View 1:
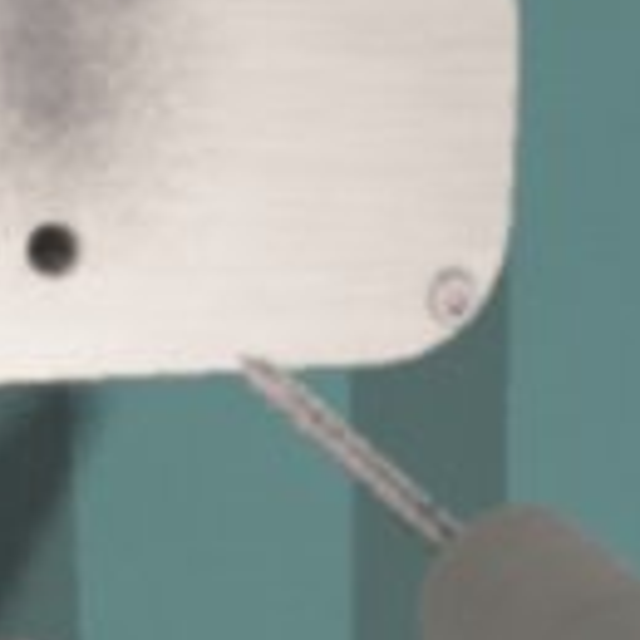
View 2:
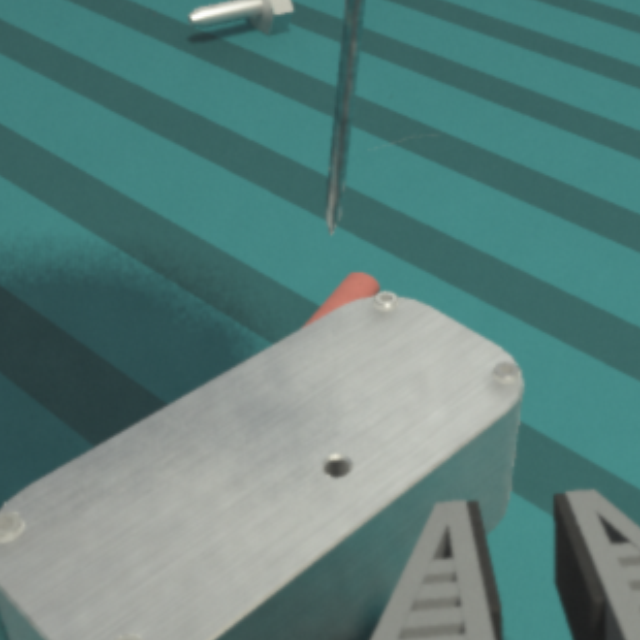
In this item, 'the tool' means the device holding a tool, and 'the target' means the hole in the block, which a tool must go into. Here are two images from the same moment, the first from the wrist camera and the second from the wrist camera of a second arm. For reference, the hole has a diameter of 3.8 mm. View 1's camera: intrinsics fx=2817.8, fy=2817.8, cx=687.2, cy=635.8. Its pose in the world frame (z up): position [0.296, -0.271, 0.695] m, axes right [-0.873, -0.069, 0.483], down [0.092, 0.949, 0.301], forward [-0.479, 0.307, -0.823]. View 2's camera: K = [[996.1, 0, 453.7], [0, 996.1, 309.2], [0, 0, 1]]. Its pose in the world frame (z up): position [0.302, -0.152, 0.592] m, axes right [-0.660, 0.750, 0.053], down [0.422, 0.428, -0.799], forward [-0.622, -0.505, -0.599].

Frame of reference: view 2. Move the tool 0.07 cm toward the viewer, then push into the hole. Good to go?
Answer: No. Tilt the tool's back end 5.9° to the left and 4.1° away from the viewer, pivoting on its tip. Then make that move, and slide it straight in.
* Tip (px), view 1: (241, 356)
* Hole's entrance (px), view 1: (53, 250)
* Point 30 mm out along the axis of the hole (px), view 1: (185, 333)
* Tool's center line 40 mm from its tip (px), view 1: (518, 603)
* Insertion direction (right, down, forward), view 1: [-0.48, -0.30, 0.82]
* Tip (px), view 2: (330, 234)
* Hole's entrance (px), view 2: (337, 465)
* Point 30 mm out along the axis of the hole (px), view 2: (333, 301)
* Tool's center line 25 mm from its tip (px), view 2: (350, 47)
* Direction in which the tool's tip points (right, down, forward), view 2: [-0.16, 0.75, 0.64]
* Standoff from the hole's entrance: 3.97 cm
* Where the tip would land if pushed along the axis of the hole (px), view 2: (336, 462)
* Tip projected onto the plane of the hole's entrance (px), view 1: (59, 242)
